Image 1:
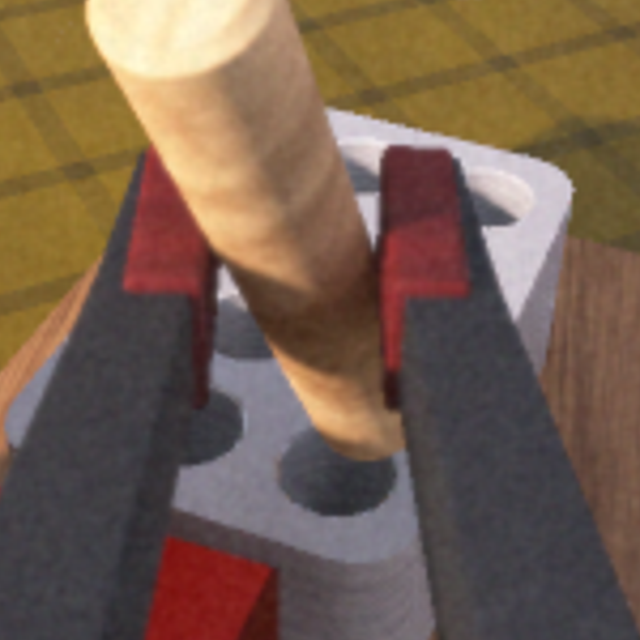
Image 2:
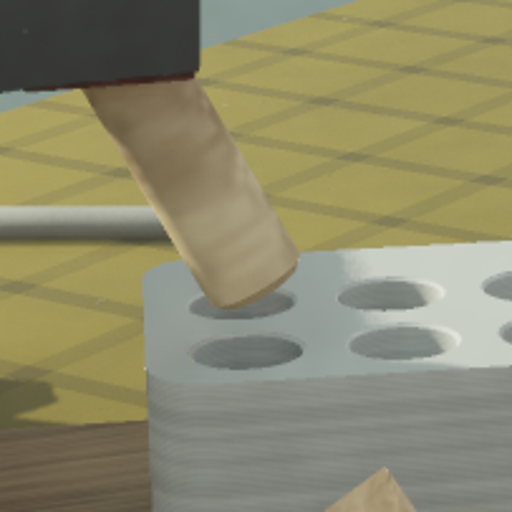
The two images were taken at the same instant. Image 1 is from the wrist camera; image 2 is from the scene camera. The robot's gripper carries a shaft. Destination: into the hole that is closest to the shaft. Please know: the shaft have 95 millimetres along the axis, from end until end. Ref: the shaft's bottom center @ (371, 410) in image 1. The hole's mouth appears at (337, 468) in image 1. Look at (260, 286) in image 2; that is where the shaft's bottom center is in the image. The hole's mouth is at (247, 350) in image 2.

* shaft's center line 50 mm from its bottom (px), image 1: (295, 244)
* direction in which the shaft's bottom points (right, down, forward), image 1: [0.17, 0.44, 0.88]
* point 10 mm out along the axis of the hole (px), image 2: (245, 286)
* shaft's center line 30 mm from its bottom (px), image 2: (158, 115)
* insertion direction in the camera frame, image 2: [0.00, 0.97, 0.25]
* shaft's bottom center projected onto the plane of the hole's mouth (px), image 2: (262, 357)
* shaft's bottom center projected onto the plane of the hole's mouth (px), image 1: (368, 466)

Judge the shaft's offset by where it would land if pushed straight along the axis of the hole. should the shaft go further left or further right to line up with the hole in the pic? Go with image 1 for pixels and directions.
further left

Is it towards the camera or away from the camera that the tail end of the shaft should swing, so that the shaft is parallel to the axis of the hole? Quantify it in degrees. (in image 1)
away, 25 degrees

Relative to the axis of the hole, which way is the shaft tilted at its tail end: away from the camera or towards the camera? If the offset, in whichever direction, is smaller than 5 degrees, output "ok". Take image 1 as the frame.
towards

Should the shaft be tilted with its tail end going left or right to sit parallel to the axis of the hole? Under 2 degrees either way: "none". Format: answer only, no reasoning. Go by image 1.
right

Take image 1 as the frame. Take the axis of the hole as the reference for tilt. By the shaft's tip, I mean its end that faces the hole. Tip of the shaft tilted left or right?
Right

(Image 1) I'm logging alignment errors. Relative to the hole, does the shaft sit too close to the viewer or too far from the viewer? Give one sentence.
It sits too far from the viewer.

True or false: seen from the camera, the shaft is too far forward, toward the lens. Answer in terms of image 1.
False

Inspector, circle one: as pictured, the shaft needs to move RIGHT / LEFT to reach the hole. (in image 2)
Left

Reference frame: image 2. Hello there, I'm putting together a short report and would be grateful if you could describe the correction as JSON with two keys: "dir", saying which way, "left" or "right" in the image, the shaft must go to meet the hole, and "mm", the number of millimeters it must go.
{"dir": "left", "mm": 2.2}
